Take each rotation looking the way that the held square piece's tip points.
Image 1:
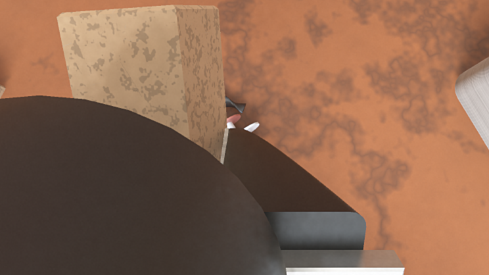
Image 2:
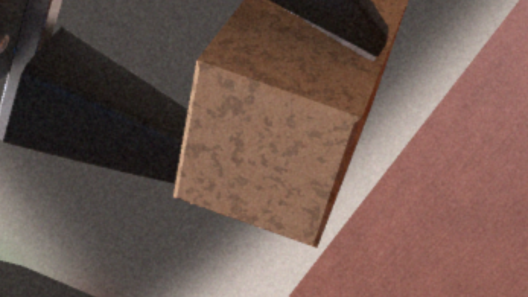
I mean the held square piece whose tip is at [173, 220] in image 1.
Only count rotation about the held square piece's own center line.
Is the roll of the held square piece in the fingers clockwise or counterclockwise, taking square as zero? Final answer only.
clockwise

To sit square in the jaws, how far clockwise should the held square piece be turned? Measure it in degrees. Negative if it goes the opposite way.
-13.8
